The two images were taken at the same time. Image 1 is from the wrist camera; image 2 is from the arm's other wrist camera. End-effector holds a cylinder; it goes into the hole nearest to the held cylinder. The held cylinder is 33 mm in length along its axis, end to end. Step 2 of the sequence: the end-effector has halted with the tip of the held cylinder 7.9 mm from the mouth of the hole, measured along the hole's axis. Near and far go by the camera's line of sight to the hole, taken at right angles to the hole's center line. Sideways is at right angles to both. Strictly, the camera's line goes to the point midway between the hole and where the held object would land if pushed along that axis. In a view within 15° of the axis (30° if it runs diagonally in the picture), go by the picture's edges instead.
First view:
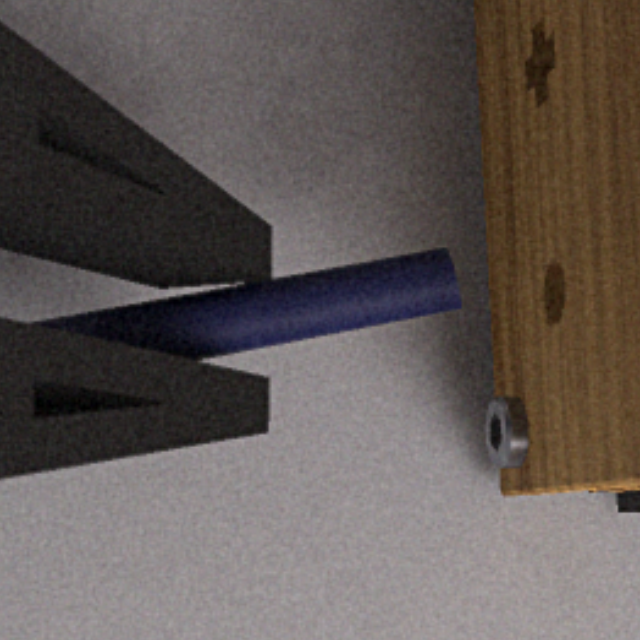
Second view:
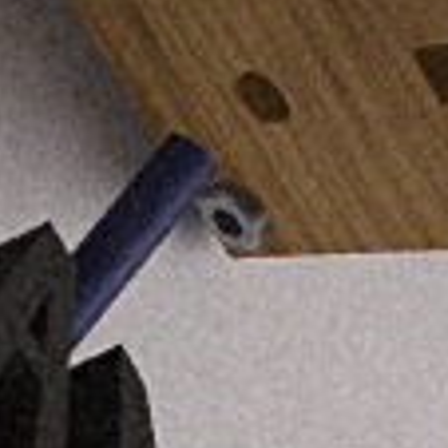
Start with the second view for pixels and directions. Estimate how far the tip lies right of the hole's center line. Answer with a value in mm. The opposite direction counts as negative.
-0.8
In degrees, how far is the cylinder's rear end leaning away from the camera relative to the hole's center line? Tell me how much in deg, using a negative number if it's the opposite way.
17
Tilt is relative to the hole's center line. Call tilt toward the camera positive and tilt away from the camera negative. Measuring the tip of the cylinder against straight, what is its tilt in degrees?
+17°
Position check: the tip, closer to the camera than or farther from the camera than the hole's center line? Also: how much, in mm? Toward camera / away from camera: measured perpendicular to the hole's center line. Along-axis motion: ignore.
closer, 0.1 mm
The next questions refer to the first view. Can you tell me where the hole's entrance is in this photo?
(552, 292)
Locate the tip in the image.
(453, 278)
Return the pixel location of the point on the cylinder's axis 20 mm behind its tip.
(174, 331)
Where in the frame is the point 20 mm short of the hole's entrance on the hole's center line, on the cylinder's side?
(286, 278)
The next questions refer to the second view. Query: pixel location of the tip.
(194, 152)
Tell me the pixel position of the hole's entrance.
(260, 99)
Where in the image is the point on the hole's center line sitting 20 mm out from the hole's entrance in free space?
(103, 262)
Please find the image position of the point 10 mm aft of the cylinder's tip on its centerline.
(112, 253)
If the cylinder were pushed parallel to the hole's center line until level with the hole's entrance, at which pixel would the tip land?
(253, 92)
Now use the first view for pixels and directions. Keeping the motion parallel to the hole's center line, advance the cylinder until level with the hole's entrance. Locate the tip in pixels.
(550, 283)
